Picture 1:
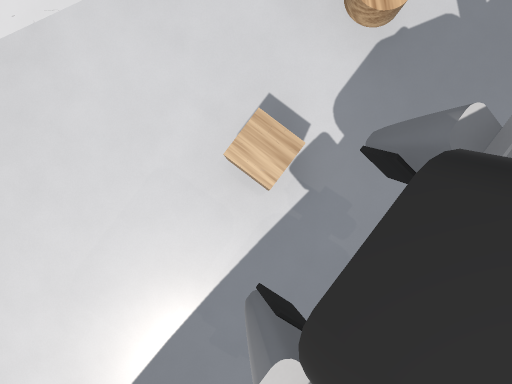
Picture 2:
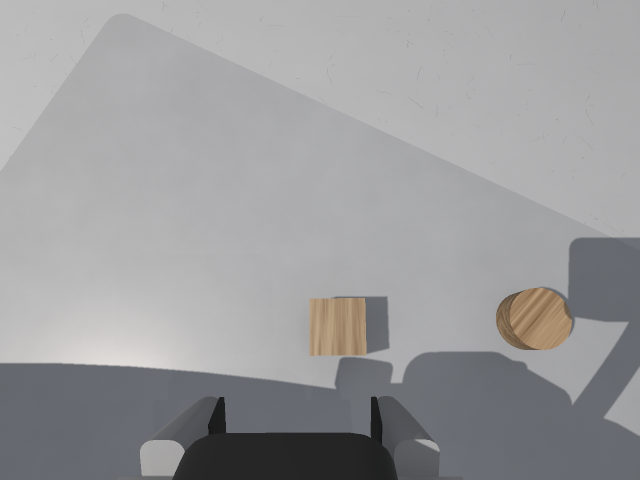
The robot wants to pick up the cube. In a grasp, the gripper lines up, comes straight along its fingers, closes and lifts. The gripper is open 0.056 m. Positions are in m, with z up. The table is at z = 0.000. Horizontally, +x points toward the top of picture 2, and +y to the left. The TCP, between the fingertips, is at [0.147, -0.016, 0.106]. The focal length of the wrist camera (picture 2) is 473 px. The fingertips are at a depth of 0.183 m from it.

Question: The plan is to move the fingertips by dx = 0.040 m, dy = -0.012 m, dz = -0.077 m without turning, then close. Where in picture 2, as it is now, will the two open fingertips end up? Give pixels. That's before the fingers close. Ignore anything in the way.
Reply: [278, 322] and [377, 321]

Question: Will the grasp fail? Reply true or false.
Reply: false

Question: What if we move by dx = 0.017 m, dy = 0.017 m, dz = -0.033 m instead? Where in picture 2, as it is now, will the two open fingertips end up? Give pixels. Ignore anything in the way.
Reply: [206, 368] and [327, 368]

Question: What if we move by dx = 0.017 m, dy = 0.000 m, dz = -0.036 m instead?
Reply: [242, 368] and [362, 367]

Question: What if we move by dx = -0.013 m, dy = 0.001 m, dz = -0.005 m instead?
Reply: [223, 449] and [366, 449]

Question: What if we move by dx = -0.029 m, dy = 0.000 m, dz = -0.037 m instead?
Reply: [239, 474] and [364, 474]
